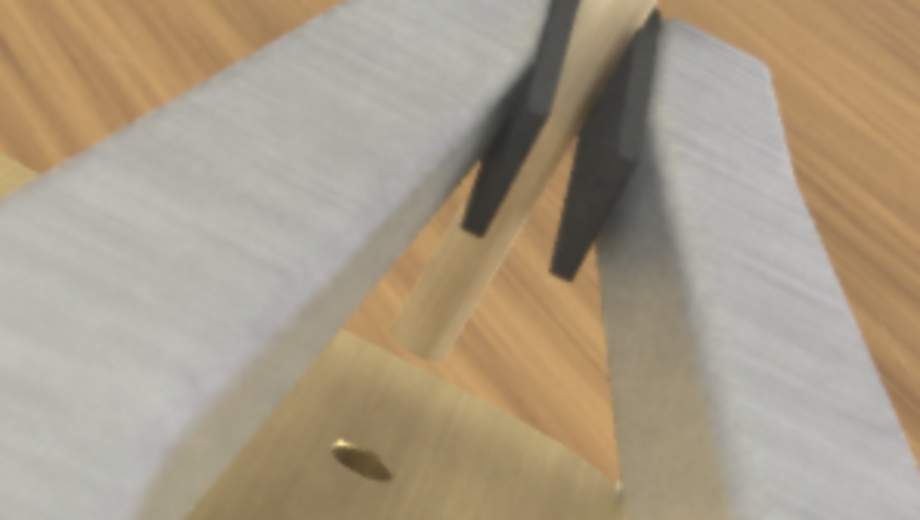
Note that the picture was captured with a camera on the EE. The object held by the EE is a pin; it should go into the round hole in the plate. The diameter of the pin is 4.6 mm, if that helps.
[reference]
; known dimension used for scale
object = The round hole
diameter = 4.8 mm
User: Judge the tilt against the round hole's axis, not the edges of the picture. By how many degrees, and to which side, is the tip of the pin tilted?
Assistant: 3° to the left
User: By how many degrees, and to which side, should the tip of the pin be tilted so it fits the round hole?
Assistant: 3° to the right
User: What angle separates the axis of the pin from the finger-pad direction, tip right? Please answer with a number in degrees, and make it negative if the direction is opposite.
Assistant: -2
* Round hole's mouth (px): (362, 461)
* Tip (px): (417, 343)
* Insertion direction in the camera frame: [-0.47, 0.88, 0.11]
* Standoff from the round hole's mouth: 9.7 mm
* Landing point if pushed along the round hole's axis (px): (356, 457)
